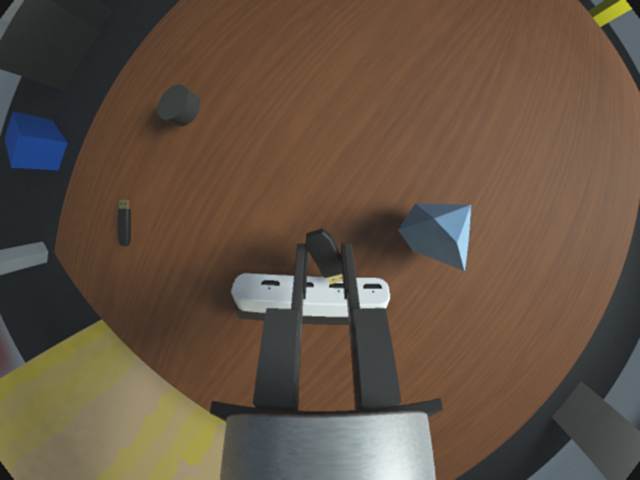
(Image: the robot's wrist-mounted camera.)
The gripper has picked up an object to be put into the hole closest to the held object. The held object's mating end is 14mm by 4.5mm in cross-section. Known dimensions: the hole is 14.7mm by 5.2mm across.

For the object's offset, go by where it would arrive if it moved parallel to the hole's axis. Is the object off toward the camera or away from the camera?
away from the camera
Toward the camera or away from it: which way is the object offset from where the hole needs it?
Away
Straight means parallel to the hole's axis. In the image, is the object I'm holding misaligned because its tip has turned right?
Yes
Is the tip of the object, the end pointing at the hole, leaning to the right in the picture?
Yes
